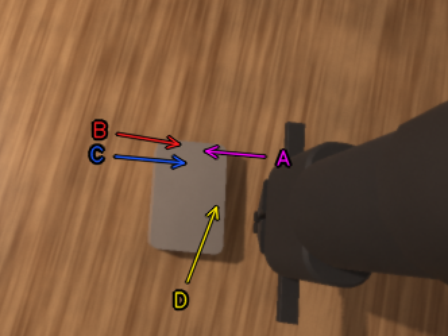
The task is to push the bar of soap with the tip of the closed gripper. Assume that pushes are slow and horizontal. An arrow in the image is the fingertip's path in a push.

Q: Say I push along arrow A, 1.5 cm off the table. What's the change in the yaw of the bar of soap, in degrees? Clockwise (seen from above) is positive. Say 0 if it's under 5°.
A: -17
